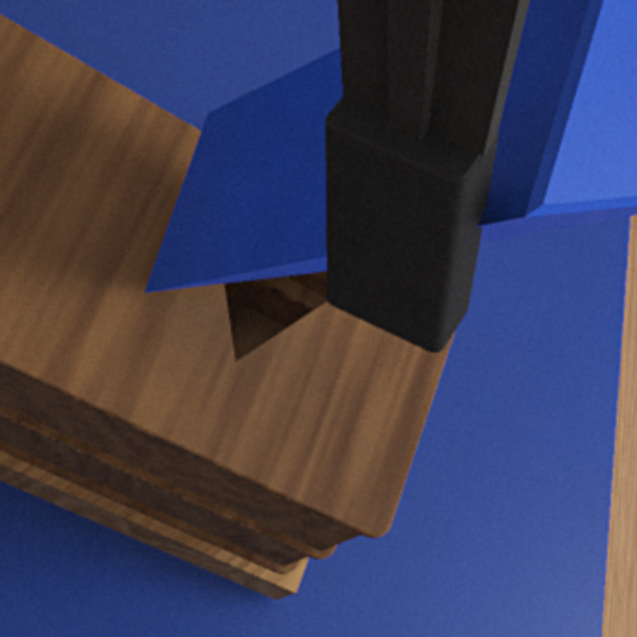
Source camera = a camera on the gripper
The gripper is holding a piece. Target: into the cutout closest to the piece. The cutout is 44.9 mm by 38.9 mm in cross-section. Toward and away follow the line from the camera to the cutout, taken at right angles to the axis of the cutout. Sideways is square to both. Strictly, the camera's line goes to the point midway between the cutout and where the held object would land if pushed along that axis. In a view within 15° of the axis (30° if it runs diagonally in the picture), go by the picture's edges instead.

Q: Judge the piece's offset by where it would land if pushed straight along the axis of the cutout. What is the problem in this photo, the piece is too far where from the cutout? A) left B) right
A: A

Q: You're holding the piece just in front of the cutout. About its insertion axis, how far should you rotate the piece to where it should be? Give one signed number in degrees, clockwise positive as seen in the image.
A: -22°

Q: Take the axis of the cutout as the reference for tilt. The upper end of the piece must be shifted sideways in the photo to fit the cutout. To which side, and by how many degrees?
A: Left, 15°

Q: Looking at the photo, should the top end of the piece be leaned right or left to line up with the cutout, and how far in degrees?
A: Left, 15°

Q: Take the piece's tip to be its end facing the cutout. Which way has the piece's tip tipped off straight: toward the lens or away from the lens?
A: Away from the lens, by 8°.

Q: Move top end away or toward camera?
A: away
